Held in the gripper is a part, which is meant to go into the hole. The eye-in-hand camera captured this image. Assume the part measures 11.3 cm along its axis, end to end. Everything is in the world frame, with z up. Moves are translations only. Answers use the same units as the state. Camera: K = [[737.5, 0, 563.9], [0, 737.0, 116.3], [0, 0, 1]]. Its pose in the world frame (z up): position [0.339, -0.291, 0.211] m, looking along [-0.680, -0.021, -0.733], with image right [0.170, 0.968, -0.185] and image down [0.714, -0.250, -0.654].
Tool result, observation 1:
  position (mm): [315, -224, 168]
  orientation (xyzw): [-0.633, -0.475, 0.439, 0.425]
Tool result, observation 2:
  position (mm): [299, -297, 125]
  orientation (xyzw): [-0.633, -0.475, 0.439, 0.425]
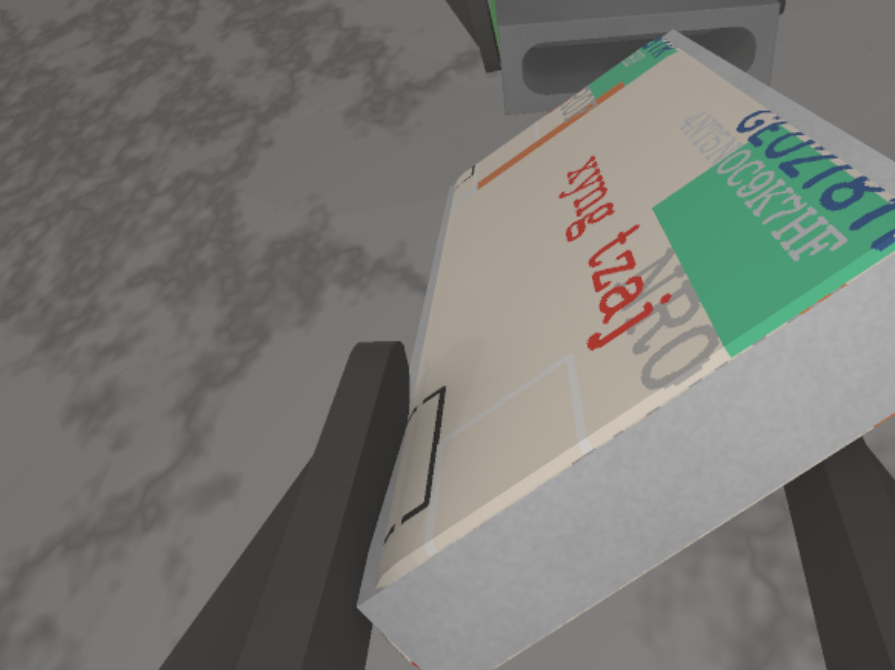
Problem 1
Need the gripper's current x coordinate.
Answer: 299
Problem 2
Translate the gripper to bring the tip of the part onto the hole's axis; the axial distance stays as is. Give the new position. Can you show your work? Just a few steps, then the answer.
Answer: Now at [299, -297, 125]
Move by [1, 23, -5]
x: 299 + 1 = 300
y: -297 + 23 = -274
z: 125 - 5 = 120
Answer: [300, -274, 120]
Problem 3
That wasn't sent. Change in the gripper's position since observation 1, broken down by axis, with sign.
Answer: [-16, -73, -43]
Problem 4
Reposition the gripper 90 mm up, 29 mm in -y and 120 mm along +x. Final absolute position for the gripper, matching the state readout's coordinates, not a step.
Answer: [419, -326, 215]
